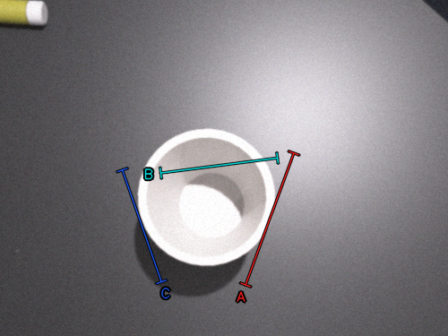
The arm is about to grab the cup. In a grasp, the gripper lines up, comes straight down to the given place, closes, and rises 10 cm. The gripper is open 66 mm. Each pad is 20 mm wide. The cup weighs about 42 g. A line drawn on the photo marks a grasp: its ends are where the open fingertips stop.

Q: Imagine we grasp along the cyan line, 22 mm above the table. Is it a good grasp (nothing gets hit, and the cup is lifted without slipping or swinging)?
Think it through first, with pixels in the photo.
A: Open fingertips: (160, 173) and (277, 158)
Way in: a finger hits the cup at (144, 170).
Answer: No
